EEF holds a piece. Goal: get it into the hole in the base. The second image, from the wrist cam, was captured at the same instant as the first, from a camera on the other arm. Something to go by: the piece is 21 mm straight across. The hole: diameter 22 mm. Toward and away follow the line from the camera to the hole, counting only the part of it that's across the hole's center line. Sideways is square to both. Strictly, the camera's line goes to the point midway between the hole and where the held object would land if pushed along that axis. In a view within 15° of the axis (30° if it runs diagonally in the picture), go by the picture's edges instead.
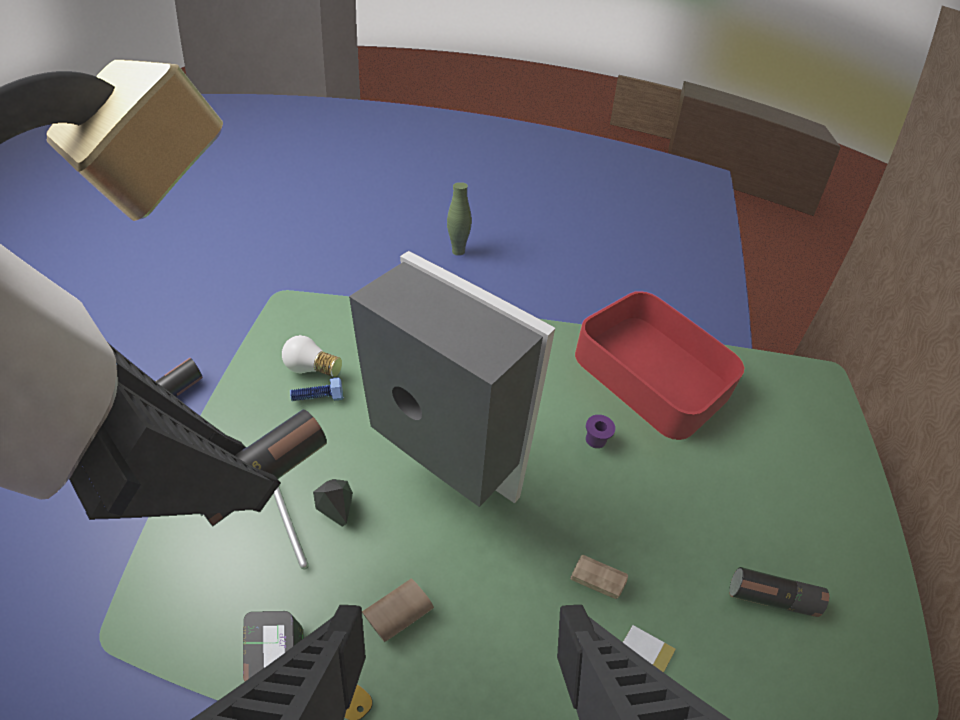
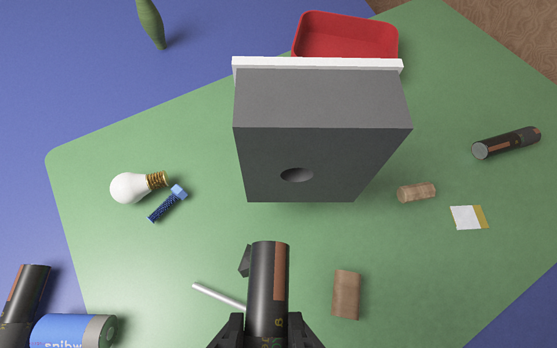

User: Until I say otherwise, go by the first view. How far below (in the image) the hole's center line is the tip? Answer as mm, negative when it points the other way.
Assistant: -20.5

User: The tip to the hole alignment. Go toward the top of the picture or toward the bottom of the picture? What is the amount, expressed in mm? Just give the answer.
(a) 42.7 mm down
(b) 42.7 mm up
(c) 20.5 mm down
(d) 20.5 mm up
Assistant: c

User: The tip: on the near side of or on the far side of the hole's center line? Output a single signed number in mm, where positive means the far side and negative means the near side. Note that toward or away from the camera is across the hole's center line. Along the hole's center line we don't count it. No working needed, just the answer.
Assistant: 0.7
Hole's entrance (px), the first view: [406, 403]
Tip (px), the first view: [314, 426]
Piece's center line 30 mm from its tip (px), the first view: [266, 460]
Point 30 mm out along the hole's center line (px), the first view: [366, 437]
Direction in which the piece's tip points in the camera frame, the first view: [0.66, -0.49, 0.57]
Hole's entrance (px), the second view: [296, 175]
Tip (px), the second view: [270, 245]
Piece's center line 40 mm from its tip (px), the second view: [266, 329]
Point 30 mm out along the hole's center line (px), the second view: [299, 219]
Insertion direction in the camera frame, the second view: [-0.01, -0.90, 0.44]
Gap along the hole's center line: 47.4 mm
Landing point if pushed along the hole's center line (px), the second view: [270, 167]
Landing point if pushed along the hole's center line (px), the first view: [381, 373]

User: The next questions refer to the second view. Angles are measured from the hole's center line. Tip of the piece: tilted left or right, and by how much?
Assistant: Right by 2.9°

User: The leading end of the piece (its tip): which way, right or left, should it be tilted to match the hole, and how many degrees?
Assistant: Left, 2.9°
